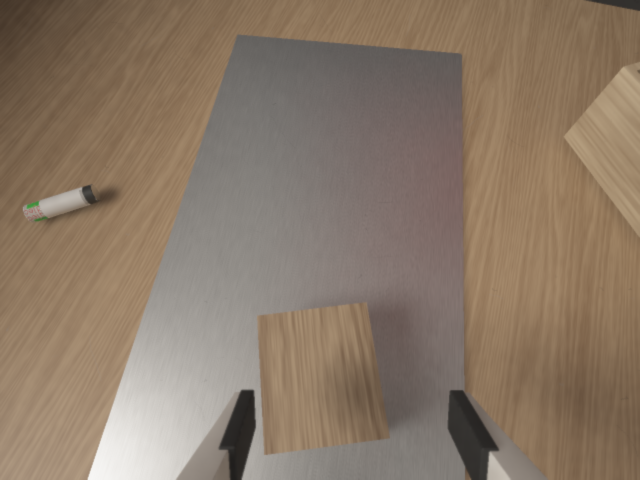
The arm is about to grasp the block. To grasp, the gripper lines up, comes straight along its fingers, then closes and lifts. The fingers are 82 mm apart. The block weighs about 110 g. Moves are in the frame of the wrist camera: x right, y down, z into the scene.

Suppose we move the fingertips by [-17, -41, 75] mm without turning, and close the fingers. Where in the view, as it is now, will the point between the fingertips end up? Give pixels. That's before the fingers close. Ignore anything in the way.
[314, 290]

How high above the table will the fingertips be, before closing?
30 mm

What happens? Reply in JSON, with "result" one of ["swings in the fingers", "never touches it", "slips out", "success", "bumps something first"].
{"result": "slips out"}

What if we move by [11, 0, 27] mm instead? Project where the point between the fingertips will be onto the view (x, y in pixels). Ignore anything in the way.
[369, 385]

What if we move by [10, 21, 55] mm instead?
[360, 402]
